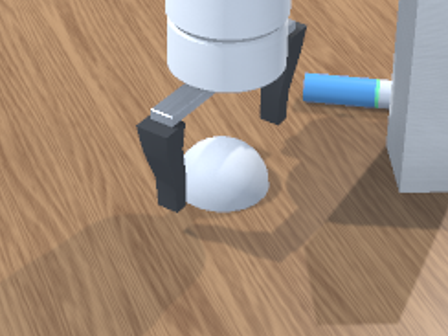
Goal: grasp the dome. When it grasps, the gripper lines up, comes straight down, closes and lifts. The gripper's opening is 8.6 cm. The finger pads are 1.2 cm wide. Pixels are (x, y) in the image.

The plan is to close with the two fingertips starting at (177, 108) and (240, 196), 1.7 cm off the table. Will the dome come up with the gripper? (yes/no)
no
